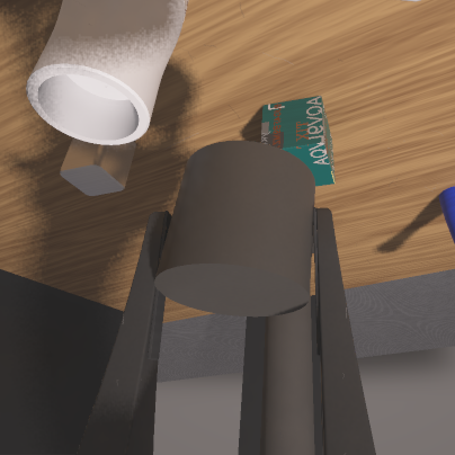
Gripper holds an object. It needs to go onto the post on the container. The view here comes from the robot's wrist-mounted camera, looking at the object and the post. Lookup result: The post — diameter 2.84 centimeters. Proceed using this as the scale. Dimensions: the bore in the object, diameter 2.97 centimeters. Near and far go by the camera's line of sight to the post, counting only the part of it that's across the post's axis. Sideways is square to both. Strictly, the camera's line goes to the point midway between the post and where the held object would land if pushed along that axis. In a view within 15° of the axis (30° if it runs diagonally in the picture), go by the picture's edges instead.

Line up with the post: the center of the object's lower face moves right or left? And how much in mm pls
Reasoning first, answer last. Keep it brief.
Leading end at (251, 181), post at (90, 110)
Gap along the axis ≈ 13.8 mm
Pushed straight on, it lands at (253, 141)
Its miss has a component of 166.1 px right
Scale that way ≈ 3.95 px/mm
Offset = 166.1 / 3.95 = 42.1 mm
=> left, 42.1 mm

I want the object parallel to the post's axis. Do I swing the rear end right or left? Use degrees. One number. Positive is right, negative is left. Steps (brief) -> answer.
Leading end at (251, 181)
30 mm back along its center line: (233, 291)
If it were straight, that would be at (243, 291)
The difference has a component of 8.9 px left
At about 4.4 px/mm, that's 8.9 / 4.4 = 2.0 mm
Its rear end leans asin(2.0 / 30) = 4° that way, so its leading end points right
=> 4

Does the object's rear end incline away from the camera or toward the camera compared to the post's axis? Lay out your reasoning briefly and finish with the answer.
Leading end at (251, 181)
30 mm back along its center line: (233, 291)
If it were straight, that would be at (243, 291)
The difference has a component of 1.8 px away from the camera
At about 1.85 px/mm, that's 1.8 / 1.85 = 1.0 mm
Its rear end leans asin(1.0 / 30) = 2° that way, so its leading end points toward the camera
=> away
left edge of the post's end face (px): (28, 95)
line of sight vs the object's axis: 56 deg
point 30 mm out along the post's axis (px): (52, 211)
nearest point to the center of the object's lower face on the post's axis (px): (74, 152)
